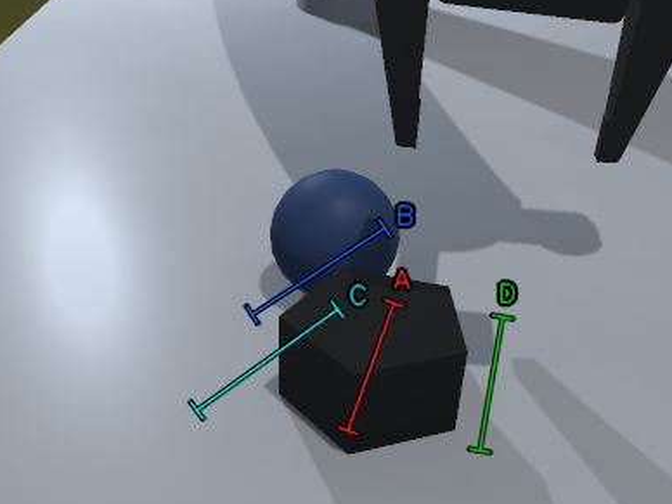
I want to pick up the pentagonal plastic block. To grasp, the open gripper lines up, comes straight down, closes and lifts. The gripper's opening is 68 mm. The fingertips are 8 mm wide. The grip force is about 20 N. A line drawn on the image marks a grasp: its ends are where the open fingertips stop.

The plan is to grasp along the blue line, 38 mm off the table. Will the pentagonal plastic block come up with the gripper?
No.
